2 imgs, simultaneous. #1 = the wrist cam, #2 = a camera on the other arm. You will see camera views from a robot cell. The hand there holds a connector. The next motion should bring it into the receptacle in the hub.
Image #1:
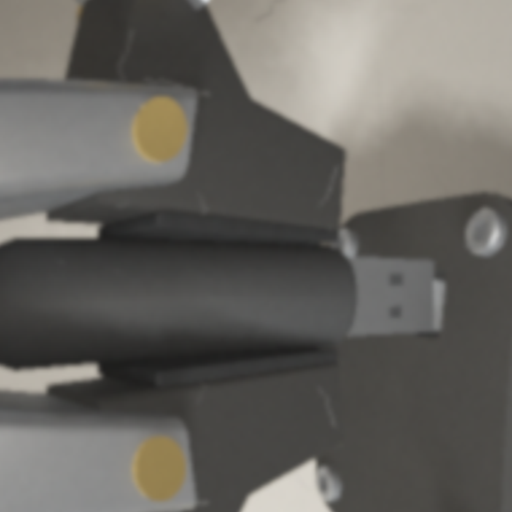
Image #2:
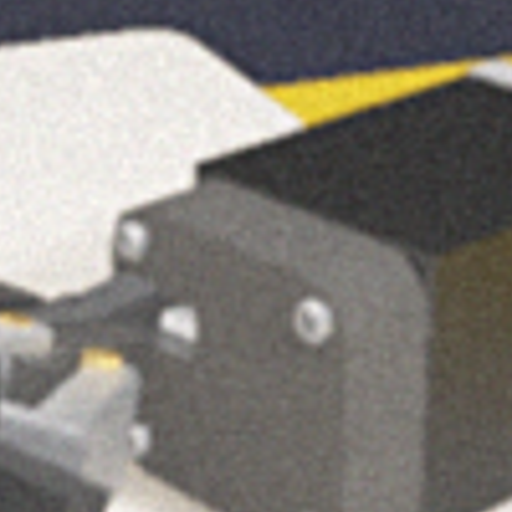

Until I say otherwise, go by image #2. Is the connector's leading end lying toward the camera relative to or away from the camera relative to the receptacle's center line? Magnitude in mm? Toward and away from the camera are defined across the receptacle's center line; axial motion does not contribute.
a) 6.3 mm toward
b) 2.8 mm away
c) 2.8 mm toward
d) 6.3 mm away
c

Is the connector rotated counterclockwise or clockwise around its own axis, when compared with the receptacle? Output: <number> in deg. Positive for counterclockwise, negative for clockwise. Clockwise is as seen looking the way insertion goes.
0

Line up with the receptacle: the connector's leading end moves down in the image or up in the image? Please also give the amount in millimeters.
Down, 5.2 mm

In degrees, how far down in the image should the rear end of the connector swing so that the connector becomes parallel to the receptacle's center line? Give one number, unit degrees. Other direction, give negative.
-5
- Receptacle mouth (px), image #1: (423, 304)
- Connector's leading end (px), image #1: (416, 296)
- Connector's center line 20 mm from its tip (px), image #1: (263, 297)
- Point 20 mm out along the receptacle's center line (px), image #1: (291, 284)
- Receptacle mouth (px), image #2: (175, 328)
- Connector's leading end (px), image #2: (142, 302)
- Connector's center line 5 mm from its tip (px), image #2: (117, 314)
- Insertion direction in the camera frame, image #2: [0.75, -0.22, 0.62]
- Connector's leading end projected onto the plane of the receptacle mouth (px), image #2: (173, 290)
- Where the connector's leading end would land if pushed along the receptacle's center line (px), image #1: (452, 301)
